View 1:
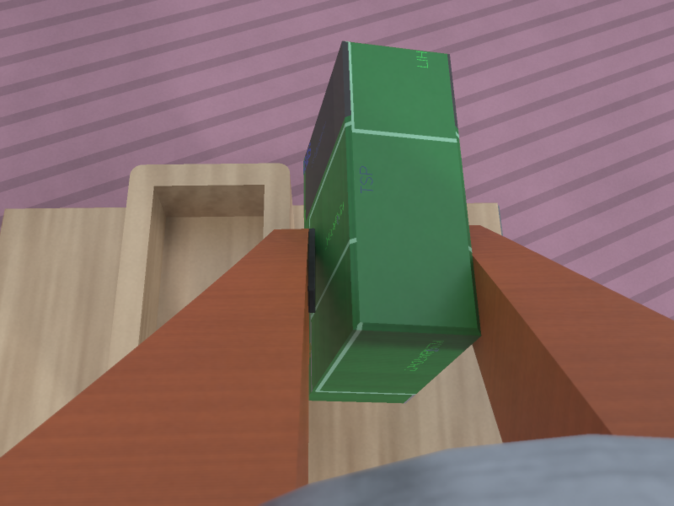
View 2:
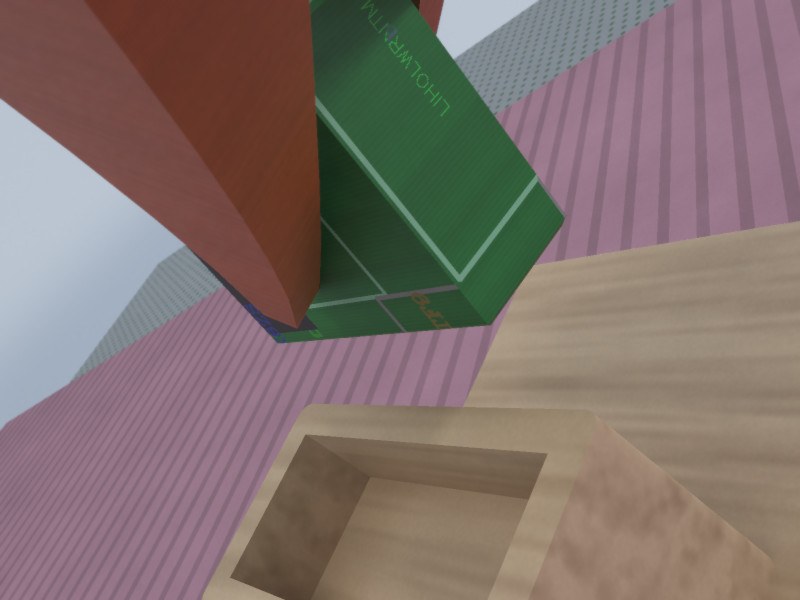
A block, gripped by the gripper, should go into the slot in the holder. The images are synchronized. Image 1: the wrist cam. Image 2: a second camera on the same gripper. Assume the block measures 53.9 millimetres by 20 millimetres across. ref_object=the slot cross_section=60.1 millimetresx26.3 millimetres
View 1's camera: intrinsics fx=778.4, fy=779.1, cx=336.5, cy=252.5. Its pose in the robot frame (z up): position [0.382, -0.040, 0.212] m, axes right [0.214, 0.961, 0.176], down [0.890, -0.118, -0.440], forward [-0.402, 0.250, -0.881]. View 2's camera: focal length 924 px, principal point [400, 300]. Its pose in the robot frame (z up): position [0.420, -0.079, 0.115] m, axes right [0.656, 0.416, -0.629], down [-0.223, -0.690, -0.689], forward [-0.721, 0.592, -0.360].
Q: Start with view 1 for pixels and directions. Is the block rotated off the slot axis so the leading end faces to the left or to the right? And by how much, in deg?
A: left, 11 degrees
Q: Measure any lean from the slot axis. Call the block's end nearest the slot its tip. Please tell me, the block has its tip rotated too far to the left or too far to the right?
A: Too far to the left.
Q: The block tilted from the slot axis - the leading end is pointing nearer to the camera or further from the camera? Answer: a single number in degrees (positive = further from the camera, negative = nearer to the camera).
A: 3
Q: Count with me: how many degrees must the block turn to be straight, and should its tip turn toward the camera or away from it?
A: 3 degrees, toward the camera.
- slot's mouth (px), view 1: [202, 301]
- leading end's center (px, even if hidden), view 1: [350, 276]
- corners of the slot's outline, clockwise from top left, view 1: [154, 185], [264, 184], [258, 437], [128, 439]
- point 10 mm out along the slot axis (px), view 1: [195, 283]
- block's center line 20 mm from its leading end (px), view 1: [374, 234]
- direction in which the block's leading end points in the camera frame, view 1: [-0.21, 0.43, 0.88]
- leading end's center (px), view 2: [407, 291]
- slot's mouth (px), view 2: [364, 525]
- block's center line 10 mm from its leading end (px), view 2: [365, 242]
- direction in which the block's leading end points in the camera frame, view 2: [0.60, 0.71, 0.36]
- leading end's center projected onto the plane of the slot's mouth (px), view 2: [455, 329]
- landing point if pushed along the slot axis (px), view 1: [349, 296]
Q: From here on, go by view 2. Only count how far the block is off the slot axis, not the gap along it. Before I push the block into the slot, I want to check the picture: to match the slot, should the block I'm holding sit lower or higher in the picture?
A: lower
